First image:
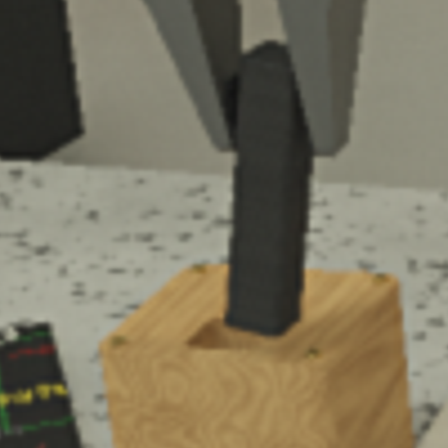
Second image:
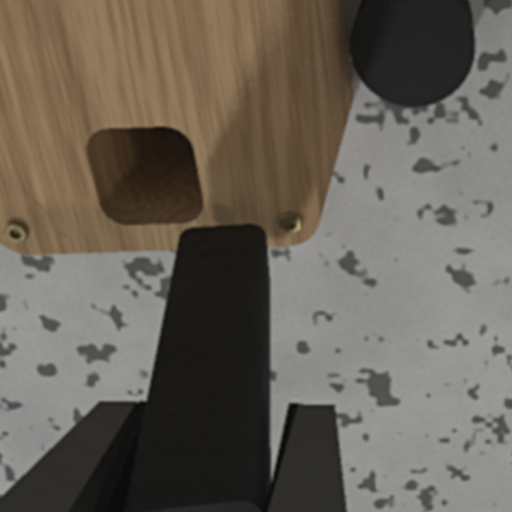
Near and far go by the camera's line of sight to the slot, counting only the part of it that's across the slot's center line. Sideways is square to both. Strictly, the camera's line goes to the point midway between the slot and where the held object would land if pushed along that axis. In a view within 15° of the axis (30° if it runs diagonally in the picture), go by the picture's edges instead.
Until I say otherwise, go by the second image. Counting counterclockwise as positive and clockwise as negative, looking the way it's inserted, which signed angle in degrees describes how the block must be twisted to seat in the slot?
3°
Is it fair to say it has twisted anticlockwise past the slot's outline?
No
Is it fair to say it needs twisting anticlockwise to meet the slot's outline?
Yes
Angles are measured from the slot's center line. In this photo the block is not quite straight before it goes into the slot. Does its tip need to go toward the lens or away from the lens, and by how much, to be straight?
Toward the lens, 6°
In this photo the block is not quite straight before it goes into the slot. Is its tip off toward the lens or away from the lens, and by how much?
Away from the lens, 6°
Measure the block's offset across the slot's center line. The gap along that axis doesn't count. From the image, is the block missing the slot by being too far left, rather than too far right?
No
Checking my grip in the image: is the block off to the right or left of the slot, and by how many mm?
Right, 20.3 mm
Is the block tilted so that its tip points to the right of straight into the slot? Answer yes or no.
no
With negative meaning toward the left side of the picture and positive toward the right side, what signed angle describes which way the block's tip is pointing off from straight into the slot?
-8°
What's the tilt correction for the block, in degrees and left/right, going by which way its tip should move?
8° right
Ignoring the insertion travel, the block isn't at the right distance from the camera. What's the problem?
It's too far from the camera.
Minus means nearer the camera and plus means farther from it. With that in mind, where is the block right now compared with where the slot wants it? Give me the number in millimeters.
+2.1 mm
